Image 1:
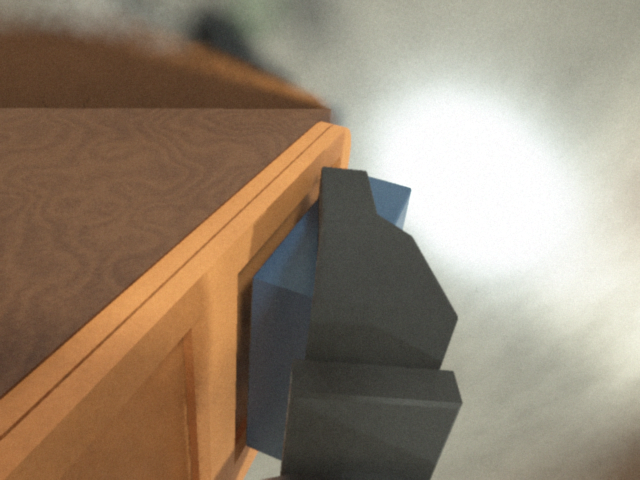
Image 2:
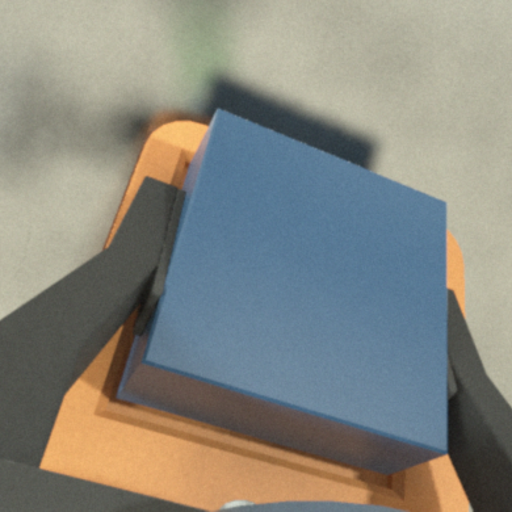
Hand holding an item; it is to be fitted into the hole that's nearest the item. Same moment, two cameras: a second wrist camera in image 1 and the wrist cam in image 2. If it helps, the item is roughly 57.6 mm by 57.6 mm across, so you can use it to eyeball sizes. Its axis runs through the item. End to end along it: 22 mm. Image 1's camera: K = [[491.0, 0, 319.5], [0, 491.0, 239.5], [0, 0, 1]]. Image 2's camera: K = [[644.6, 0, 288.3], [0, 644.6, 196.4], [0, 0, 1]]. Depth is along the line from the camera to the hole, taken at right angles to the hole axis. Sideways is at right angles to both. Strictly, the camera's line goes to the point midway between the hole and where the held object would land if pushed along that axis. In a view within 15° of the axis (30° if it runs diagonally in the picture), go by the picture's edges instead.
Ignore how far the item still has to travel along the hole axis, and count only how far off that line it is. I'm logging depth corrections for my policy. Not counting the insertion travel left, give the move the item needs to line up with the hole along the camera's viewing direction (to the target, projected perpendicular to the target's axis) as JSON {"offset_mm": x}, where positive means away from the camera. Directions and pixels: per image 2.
{"offset_mm": 1.1}
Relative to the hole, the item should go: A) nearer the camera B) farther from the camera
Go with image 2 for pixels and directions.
B
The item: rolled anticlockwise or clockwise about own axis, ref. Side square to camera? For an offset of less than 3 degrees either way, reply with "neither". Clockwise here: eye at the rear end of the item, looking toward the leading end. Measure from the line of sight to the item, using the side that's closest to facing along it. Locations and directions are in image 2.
anticlockwise
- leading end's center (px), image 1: [295, 300]
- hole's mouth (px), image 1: [291, 301]
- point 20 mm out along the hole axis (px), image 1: [358, 323]
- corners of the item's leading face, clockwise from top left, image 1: [340, 168], [319, 313], [244, 445], [250, 277]
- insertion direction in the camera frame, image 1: [-0.93, -0.28, 0.23]
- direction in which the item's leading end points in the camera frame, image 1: [-0.93, -0.28, 0.23]
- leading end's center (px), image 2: [281, 308]
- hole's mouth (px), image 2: [284, 309]
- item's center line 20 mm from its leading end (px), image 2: [320, 270]
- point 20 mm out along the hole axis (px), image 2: [322, 272]
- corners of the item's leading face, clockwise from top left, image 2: [190, 163], [399, 243], [386, 475], [115, 398]
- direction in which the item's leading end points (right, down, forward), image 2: [-0.40, 0.51, 0.77]
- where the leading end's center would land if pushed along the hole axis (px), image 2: [278, 310]
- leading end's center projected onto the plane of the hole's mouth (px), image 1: [290, 298]
